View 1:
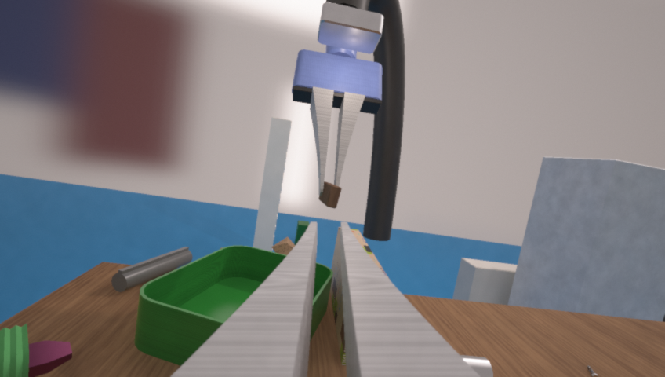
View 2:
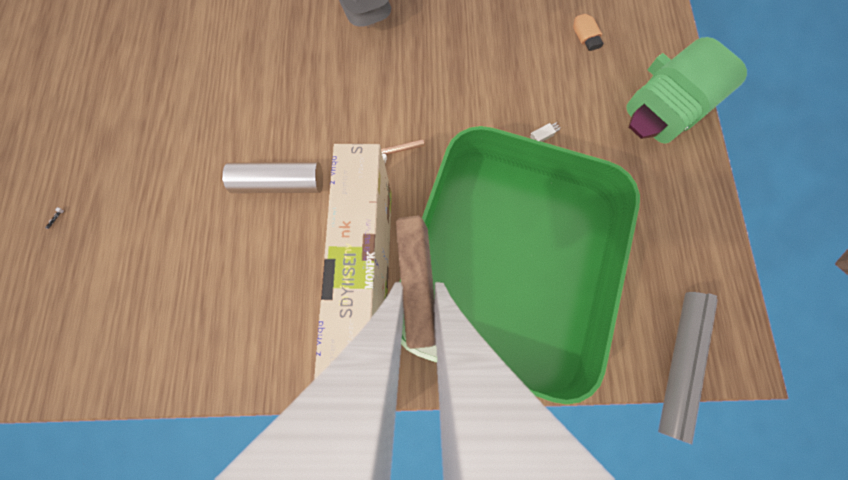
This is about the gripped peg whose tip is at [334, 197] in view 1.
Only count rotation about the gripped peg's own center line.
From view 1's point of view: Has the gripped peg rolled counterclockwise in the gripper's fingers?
No

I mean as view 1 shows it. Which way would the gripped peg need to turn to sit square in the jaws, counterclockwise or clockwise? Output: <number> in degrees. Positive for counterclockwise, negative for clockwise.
8
